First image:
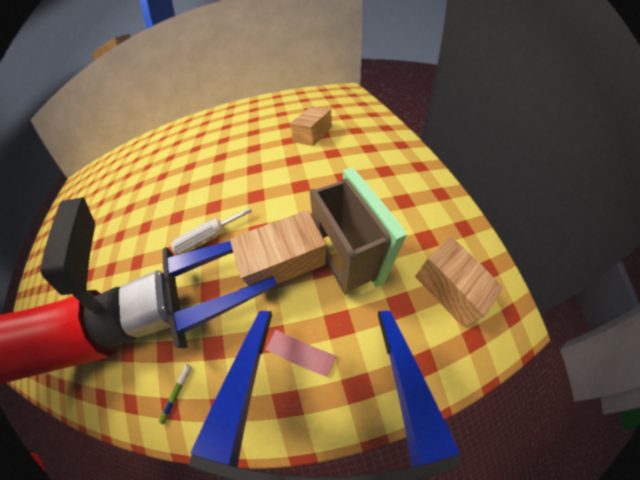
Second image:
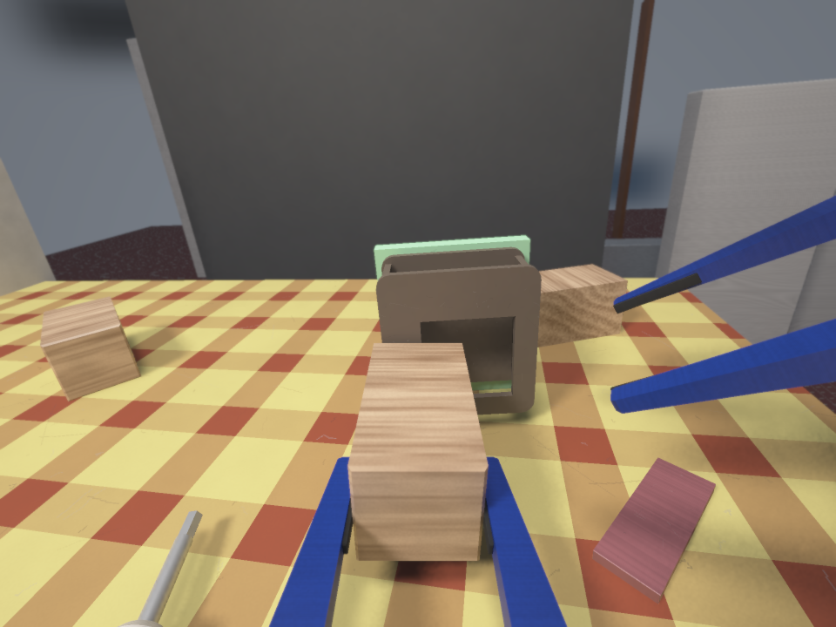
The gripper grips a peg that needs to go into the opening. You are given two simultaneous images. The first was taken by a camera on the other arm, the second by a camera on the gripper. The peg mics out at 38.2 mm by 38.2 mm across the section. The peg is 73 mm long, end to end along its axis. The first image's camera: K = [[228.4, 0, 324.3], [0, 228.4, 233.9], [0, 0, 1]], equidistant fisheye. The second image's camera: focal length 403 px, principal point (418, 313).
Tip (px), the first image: (317, 237)
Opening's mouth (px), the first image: (330, 252)
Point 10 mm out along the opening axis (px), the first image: (319, 257)
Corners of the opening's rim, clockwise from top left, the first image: (319, 219), (342, 260), (340, 283), (321, 246)
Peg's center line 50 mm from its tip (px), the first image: (265, 257)
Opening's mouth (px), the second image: (468, 360)
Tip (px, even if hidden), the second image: (417, 379)
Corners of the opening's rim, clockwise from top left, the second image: (419, 322), (515, 316), (512, 395), (425, 400)
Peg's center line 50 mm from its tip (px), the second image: (417, 460)
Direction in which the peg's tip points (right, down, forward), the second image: [0.00, -0.40, 0.92]
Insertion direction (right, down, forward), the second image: [0.00, -0.40, 0.92]
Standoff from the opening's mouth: 0.17 cm
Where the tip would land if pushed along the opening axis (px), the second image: (417, 377)
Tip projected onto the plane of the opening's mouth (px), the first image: (319, 237)
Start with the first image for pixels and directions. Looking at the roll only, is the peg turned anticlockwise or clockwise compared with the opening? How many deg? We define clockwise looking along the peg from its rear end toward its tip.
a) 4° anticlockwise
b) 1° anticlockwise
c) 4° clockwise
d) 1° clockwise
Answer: c
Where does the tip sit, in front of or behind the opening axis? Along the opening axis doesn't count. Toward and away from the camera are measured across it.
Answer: Behind
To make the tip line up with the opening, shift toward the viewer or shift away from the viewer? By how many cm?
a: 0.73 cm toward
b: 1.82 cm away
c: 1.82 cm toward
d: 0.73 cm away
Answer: c
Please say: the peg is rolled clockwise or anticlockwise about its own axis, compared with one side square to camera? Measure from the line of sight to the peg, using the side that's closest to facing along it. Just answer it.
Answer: Anticlockwise
